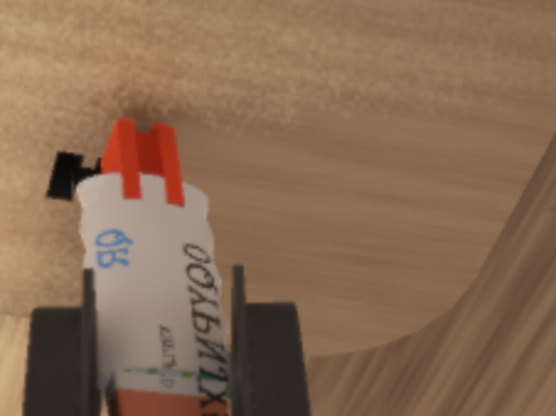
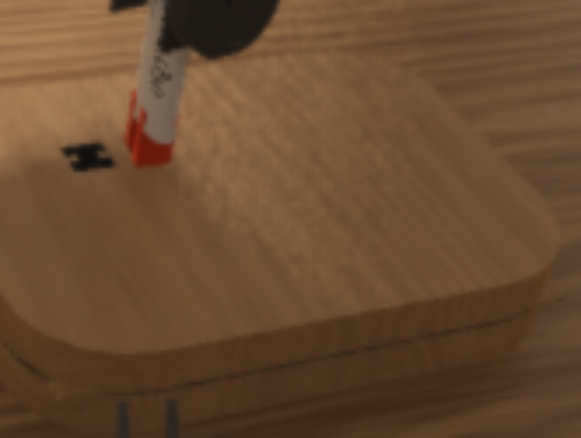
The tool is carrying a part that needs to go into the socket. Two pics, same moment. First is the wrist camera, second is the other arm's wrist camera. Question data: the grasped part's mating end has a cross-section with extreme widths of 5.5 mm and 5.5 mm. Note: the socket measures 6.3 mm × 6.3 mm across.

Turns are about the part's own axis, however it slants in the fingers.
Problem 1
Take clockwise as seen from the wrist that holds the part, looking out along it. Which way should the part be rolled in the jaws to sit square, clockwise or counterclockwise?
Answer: Counterclockwise
